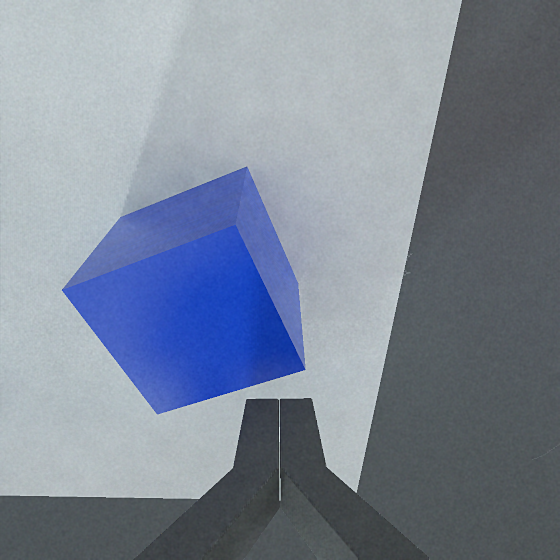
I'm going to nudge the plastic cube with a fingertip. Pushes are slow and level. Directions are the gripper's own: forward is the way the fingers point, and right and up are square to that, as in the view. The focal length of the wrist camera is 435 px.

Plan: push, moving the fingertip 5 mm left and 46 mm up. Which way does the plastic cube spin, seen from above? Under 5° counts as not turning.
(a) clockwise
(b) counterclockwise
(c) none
b

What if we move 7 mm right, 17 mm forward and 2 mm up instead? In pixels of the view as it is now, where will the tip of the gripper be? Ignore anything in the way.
(298, 376)
